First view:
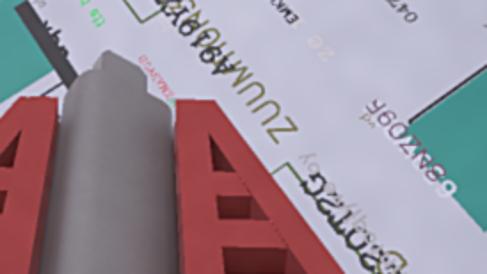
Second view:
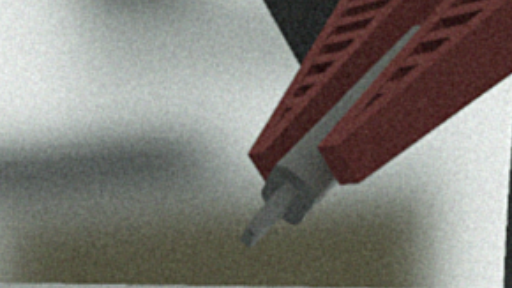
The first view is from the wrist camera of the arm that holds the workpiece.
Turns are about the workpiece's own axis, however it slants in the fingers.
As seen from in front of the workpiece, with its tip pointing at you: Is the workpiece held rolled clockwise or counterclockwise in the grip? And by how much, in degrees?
Counterclockwise, 31.9°
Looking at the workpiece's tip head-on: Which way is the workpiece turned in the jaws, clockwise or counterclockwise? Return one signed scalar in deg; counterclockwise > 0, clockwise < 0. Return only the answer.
31.9
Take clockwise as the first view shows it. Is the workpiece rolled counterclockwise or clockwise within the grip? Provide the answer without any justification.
Clockwise
